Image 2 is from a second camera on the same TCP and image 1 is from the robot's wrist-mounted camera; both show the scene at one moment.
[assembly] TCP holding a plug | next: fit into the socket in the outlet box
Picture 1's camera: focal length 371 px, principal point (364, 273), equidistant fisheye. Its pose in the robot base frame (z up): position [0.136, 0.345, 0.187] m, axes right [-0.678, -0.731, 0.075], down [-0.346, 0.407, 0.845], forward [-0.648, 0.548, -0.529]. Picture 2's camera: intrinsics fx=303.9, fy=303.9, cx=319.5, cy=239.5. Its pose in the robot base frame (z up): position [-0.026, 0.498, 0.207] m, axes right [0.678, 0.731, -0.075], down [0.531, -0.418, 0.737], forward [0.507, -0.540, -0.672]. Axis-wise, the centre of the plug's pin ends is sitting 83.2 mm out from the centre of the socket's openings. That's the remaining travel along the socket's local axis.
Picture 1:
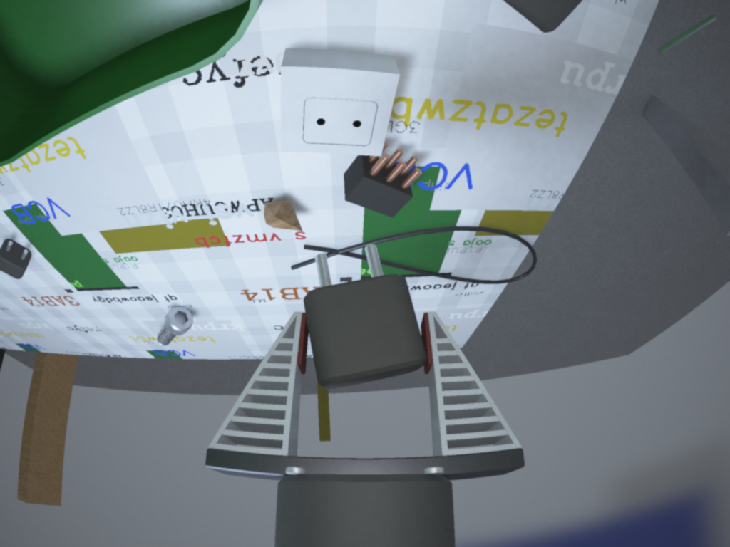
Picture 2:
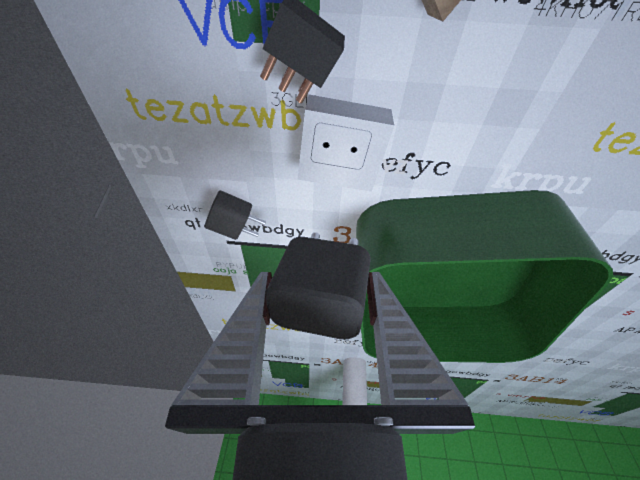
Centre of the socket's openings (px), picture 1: (339, 122)
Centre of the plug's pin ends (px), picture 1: (345, 250)
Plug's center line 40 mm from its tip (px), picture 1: (368, 355)
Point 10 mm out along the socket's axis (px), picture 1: (339, 133)
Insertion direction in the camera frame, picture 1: [-0.07, -0.85, 0.53]
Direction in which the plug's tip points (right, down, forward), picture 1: [-0.21, -0.91, 0.37]
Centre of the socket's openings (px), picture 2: (340, 147)
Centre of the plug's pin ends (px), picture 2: (334, 238)
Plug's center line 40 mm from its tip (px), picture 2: (317, 299)
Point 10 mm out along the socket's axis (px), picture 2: (339, 155)
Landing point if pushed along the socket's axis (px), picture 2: (340, 147)
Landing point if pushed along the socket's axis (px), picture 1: (339, 122)
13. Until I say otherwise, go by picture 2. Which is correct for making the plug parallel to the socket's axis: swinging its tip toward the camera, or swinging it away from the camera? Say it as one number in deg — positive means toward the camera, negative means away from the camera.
+9.7
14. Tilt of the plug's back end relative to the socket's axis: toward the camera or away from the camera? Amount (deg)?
Toward, 9.7°
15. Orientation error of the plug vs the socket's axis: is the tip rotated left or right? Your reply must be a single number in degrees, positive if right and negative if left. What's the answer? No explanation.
+7.9
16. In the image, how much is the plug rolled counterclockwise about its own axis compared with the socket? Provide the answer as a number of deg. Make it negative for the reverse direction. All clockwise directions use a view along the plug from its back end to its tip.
+8.0
